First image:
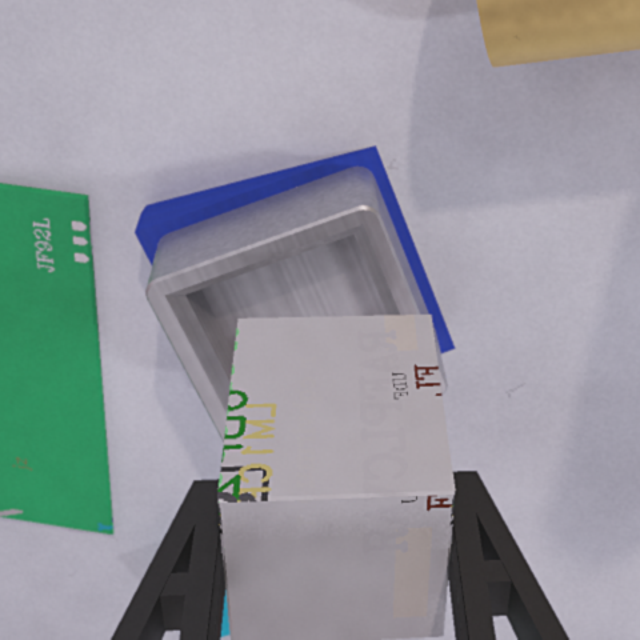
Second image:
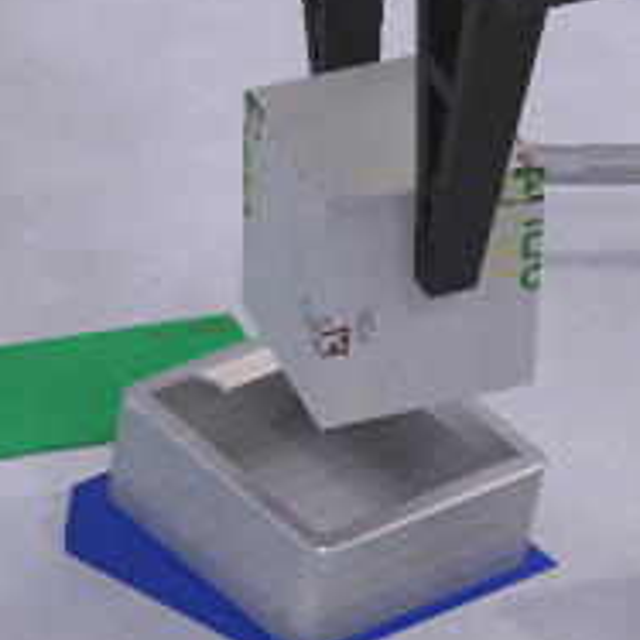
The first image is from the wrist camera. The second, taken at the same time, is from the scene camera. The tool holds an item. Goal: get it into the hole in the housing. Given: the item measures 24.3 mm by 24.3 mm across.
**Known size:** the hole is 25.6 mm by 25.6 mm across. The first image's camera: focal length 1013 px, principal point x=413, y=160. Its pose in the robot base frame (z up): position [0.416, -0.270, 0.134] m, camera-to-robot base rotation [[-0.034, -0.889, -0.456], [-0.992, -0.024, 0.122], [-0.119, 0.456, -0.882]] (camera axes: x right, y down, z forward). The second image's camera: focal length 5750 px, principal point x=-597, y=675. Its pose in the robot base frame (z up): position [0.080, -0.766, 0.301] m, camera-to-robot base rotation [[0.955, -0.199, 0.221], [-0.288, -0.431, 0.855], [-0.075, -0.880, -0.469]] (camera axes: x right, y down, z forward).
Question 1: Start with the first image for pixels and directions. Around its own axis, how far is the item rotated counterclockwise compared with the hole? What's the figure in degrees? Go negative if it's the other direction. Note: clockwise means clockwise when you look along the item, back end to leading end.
-20

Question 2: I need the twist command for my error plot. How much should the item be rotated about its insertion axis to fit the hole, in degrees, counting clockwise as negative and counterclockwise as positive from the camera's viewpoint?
20°

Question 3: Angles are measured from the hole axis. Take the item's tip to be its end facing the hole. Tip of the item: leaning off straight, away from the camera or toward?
Toward

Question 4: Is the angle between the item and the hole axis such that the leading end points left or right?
right

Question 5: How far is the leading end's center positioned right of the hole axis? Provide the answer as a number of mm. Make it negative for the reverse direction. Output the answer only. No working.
+4.4

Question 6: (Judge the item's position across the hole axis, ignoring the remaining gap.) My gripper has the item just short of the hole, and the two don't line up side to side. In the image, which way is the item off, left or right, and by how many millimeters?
Right, 4.4 mm

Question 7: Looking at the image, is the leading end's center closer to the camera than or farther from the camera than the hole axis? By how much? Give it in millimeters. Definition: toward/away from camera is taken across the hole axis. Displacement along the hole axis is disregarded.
closer, 1.9 mm
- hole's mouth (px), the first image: x=302, y=343
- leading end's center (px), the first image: x=335, y=386
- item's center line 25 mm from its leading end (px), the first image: x=337, y=543
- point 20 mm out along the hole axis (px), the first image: x=303, y=430
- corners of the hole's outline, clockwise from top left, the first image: x=183, y=302, x=354, y=241, x=413, y=381, x=254, y=438
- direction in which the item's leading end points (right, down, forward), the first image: [-0.07, -0.51, 0.86]
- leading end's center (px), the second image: x=385, y=345
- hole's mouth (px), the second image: x=334, y=423
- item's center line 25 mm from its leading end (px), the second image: x=392, y=156
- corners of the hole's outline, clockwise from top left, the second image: x=172, y=397, x=345, y=330, x=497, y=449, x=323, y=519
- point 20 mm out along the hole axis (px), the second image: x=364, y=276
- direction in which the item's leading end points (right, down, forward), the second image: [0.08, 0.77, 0.64]
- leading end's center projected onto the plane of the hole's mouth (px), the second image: x=365, y=445
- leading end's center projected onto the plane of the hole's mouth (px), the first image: x=332, y=330

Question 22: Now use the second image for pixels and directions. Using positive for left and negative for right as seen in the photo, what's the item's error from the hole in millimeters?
-3.8 mm

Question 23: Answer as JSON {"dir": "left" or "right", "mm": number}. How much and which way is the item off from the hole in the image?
{"dir": "right", "mm": 3.8}

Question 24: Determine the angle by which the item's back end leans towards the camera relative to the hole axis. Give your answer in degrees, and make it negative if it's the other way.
+2

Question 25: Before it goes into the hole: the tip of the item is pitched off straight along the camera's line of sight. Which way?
Away from the lens
